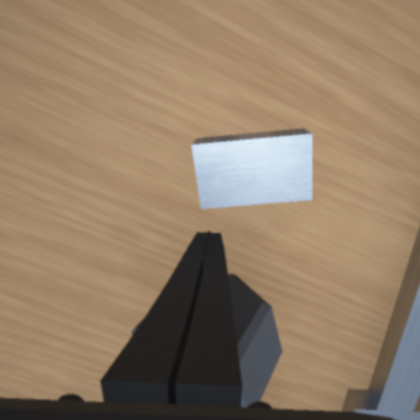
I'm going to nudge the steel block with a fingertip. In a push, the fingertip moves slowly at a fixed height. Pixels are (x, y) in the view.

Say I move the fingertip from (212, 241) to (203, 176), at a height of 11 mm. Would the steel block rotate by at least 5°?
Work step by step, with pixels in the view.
In the view, it goes mostly up.
The center of mass is at (252, 168).
The push's line passes left of the center of mass.
Pushing up, left of the center of mass, turns it clockwise.
Answer: Yes
